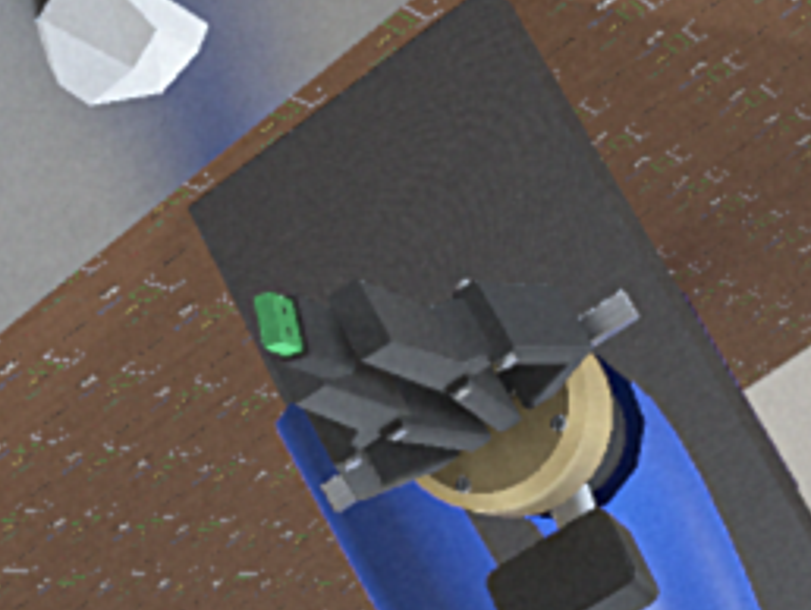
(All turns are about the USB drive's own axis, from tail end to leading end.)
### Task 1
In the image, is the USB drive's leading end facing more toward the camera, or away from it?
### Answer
Toward

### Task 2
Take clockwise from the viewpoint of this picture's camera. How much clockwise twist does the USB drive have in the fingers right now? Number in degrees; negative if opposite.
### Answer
16

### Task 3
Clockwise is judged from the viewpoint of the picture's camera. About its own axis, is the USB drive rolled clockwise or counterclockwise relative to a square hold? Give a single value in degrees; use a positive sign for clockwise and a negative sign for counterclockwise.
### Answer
16

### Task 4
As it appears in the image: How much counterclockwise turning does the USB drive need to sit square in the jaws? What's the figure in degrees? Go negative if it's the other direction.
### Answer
16
